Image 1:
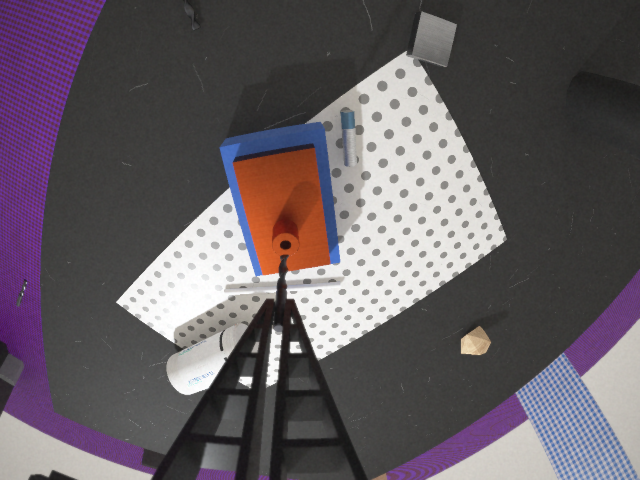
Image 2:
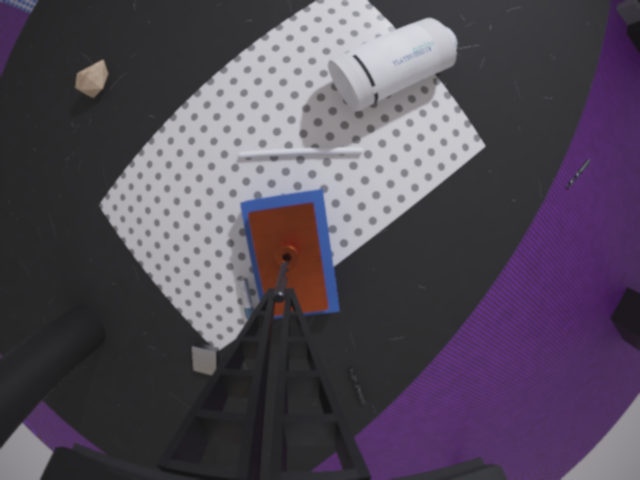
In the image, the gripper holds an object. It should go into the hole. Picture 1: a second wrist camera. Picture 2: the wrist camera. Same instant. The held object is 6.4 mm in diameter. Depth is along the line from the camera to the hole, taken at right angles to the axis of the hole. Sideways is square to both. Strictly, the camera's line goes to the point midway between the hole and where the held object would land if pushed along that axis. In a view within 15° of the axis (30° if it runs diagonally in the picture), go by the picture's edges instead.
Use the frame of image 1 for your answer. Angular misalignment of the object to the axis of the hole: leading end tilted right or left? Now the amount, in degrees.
4 degrees right

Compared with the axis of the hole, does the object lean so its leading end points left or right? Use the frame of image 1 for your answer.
right

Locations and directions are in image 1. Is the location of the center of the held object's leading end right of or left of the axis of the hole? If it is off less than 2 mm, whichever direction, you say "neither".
neither
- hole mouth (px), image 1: (285, 245)
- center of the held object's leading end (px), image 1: (284, 256)
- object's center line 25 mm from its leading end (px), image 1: (282, 280)
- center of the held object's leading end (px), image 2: (285, 263)
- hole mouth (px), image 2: (286, 257)
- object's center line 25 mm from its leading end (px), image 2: (283, 274)
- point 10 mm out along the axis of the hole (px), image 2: (285, 261)
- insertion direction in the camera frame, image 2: [0.01, -0.21, 0.98]
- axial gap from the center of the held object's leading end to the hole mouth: 14 mm
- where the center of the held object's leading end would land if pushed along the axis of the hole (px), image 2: (287, 258)
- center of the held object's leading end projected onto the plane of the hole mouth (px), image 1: (284, 244)

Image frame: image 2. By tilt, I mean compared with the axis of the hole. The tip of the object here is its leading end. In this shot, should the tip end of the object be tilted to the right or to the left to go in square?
It should be tilted to the right.

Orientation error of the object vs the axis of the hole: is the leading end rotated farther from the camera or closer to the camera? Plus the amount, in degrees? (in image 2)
2 degrees farther

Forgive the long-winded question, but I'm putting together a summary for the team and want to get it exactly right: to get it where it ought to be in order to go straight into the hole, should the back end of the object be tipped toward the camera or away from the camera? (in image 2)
Away
